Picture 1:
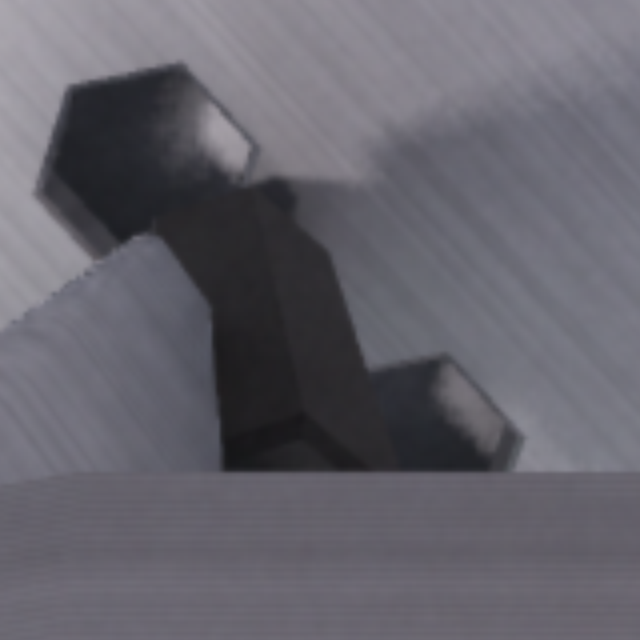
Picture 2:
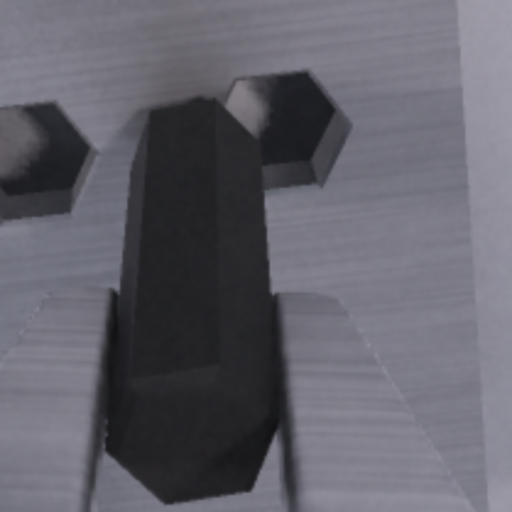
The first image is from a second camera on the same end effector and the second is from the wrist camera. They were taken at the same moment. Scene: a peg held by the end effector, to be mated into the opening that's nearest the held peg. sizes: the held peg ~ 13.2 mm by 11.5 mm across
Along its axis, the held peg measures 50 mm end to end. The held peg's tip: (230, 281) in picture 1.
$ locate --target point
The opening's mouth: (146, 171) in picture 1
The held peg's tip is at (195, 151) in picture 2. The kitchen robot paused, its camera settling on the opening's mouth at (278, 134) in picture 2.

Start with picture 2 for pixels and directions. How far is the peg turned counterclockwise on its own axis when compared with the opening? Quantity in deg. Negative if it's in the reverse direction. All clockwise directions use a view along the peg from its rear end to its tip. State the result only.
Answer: 6
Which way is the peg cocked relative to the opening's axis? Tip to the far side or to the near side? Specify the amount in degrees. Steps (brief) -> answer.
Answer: If it were straight, the peg would be seen about 21° from end-on
It's seen about 25° from end-on
Its rear end leans 25 - 21 = 4° to the far side, so its tip points to the near side
Answer: near side, 4 degrees
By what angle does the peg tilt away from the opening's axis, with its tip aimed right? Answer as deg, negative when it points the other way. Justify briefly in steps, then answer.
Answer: Tip at (195, 151)
50 mm back along its center line: (191, 440)
If it were straight, that would be at (224, 398)
The difference has a component of 40.5 px left
At about 13.71 px/mm, that's 40.5 / 13.71 = 3.0 mm
Its rear end leans asin(3.0 / 50) = 3° that way, so its tip points right
Answer: 3
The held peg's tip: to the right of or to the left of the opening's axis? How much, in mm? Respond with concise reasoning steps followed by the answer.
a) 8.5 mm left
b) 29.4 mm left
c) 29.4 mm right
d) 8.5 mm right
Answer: Tip at (195, 151), opening at (278, 134)
Gap along the axis ≈ 2.7 mm
Pushed straight in, it lands at (194, 142)
Its miss has a component of 84.3 px left
Scale that way ≈ 9.87 px/mm
Offset = 84.3 / 9.87 = 8.5 mm
Answer: a
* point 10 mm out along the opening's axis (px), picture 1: (134, 206)
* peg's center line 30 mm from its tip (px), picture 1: (253, 422)
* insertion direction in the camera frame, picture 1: [0.04, -0.10, 0.99]
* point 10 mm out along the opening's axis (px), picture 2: (287, 170)
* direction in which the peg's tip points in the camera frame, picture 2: [0.07, -0.42, 0.90]
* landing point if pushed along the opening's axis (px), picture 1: (232, 271)
